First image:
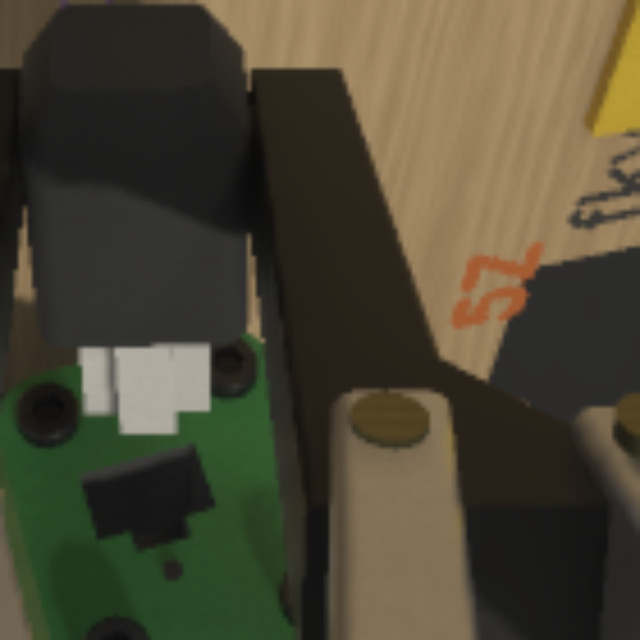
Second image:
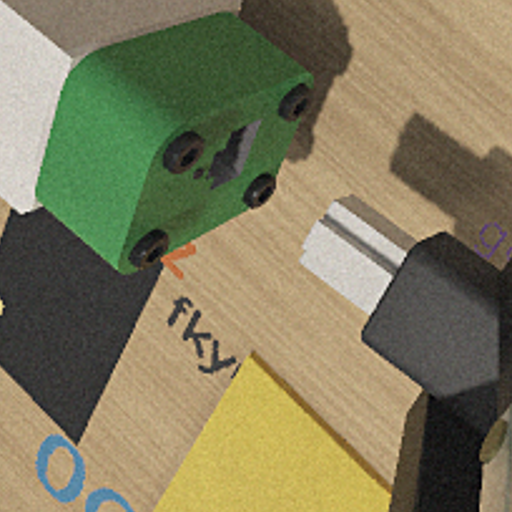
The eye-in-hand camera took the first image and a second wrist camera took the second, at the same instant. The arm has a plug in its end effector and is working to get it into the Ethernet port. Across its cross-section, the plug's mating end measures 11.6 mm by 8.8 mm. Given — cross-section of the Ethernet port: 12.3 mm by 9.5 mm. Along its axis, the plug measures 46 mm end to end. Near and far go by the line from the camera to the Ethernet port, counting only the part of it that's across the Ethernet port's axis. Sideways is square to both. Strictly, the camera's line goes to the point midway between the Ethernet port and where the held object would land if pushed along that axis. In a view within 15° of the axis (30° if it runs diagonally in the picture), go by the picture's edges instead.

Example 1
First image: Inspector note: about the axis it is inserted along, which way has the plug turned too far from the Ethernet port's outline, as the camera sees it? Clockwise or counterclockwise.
clockwise

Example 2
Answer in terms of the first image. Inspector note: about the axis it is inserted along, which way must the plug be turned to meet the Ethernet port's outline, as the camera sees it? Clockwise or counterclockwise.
counterclockwise

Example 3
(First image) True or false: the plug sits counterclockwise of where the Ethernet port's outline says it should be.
False.

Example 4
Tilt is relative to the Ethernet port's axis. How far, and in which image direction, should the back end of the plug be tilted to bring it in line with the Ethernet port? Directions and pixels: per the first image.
2° to the right

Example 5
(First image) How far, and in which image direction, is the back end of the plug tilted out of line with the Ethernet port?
2° to the left

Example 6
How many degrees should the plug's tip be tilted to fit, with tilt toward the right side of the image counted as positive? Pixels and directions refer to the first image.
-2°
